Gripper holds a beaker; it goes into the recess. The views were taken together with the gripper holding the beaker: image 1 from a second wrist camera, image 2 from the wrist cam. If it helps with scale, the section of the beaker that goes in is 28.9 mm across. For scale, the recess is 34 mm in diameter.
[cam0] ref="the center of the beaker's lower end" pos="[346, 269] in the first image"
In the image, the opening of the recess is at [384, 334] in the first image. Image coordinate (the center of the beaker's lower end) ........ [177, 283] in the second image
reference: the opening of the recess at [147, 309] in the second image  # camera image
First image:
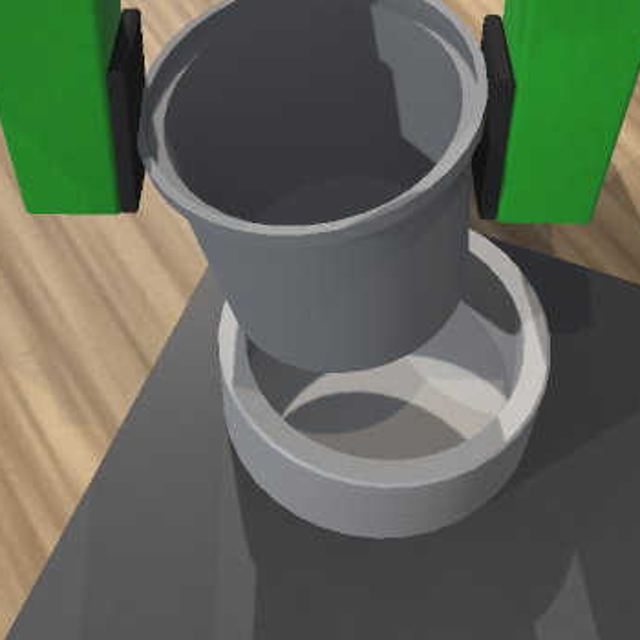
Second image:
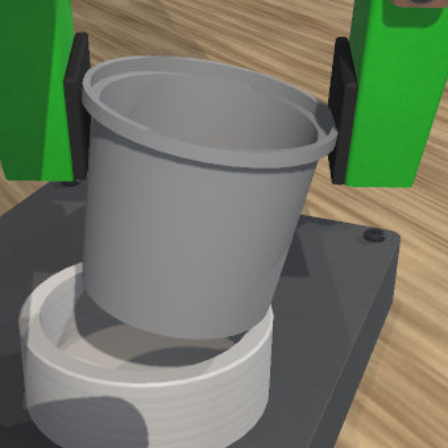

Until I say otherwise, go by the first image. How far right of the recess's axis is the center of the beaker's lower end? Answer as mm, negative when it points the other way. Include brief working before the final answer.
Bottom at [346, 269], recess at [384, 334]
Gap along the axis ≈ 7.4 mm
Pushed straight in, it lands at [343, 303]
Its miss has a component of 43.4 px left
Scale that way ≈ 8.16 px/mm
Offset = 43.4 / 8.16 = 5.3 mm
So: -5.3
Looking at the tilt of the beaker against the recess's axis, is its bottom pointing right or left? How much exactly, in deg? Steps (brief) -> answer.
Bottom at [346, 269]
20 mm back along its center line: [322, 158]
If it were straight, that would be at [352, 159]
The difference has a component of 30.9 px left
At about 9.46 px/mm, that's 30.9 / 9.46 = 3.3 mm
Its upper end leans asin(3.3 / 20) = 9° that way, so its bottom points right
So: 9 degrees right
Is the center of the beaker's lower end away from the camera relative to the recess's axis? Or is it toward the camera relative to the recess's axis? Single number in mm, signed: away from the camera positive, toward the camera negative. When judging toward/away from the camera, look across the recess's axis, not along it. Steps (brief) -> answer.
The first image: bottom at [346, 269], recess at [384, 334]
The second image: bottom at [177, 283], recess at [147, 309]
Let g be the gap along the axis, d the offset away from the first image's camera, and s the offset to the right in the first image
s ≈ -5.3 mm
In the first image it looks 7.2 mm out along the axis: 0.54 g + 0.84 d + 0.03 s = 7.2
In the second image it looks 3.8 mm out along the axis: 0.85 g - 0.51 d + 0.08 s = 3.8
Solving: g = 7.4 mm, d = 4.0 mm
So: 4.0
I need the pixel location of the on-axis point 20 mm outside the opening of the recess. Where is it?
[396, 236]
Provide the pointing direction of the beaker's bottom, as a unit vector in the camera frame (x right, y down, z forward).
[0.15, 0.57, 0.81]
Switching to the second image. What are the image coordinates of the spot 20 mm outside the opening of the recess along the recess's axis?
[145, 195]
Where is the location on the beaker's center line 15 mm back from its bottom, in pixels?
[194, 196]
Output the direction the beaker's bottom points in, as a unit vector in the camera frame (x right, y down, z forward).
[-0.18, 0.87, 0.46]
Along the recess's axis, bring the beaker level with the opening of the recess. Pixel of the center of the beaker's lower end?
[177, 324]
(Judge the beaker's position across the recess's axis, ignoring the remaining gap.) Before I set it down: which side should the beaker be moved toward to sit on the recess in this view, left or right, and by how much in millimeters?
Left, 4.7 millimeters
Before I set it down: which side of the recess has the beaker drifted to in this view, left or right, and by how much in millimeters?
Right, 4.7 millimeters
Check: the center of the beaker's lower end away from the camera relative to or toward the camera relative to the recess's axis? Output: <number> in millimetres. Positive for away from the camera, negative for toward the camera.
-4.7
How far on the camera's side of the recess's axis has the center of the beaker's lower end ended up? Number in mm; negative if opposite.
4.7
